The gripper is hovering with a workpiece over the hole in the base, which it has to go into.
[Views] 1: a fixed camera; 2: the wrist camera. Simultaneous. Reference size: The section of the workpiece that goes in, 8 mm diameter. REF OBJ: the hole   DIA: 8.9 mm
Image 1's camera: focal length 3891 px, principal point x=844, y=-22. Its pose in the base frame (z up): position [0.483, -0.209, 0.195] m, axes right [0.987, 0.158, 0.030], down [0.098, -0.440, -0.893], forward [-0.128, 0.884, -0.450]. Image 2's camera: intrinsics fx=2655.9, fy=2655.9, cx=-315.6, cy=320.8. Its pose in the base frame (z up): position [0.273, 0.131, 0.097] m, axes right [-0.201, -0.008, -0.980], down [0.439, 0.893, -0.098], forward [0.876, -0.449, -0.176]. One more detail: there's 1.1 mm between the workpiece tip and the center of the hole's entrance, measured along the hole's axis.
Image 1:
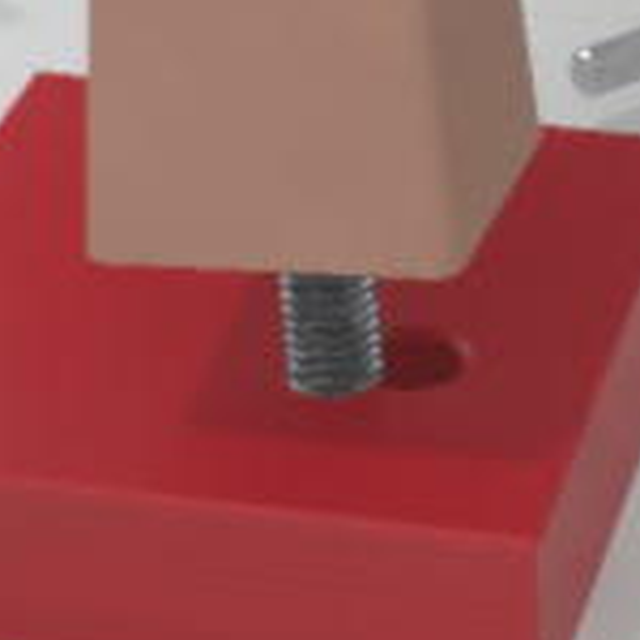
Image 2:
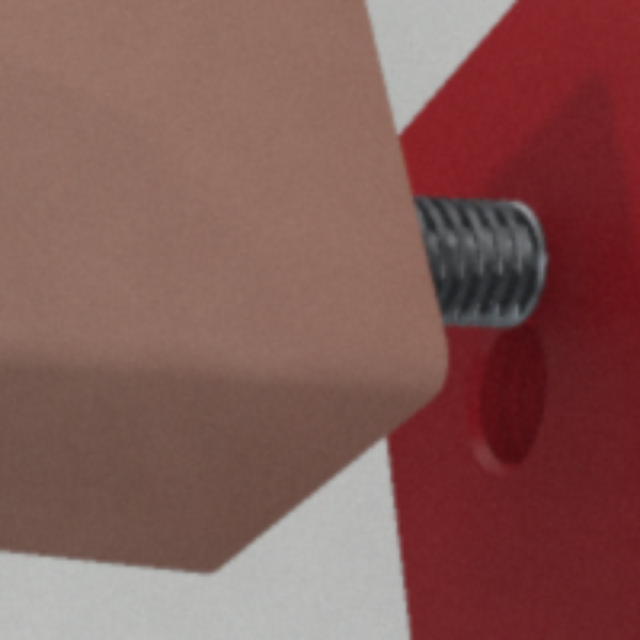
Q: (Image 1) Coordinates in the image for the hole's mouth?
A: x=412, y=357

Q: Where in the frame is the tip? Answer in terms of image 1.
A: x=335, y=379

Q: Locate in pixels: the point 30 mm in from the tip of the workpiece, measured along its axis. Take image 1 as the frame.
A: x=310, y=39

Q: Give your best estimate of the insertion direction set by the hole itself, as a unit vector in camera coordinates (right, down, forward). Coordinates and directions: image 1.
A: [-0.03, 0.89, 0.45]

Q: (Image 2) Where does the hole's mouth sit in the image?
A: x=505, y=392

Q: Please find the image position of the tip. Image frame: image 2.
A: x=513, y=264

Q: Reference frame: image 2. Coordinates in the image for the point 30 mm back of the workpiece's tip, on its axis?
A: x=60, y=242

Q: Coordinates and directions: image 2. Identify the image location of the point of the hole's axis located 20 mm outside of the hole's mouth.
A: x=197, y=361

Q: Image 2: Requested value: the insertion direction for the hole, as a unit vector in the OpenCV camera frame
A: [0.98, 0.10, 0.18]

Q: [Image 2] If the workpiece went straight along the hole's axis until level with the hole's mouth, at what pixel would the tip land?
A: x=529, y=266

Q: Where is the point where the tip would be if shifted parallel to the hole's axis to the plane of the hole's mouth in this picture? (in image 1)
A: x=336, y=390

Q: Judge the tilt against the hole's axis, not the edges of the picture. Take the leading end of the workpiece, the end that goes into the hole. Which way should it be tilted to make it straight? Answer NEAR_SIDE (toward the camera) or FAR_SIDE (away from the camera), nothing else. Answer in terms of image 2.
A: NEAR_SIDE

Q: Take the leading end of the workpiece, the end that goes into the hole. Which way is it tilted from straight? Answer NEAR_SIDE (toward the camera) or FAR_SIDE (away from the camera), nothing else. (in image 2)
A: FAR_SIDE

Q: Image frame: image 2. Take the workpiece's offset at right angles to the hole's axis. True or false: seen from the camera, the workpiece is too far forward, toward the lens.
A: True

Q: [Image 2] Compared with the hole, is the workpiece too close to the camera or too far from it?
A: Too close

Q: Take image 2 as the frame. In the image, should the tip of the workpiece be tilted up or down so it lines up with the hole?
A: down

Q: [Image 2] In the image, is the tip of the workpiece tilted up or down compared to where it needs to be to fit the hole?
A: up
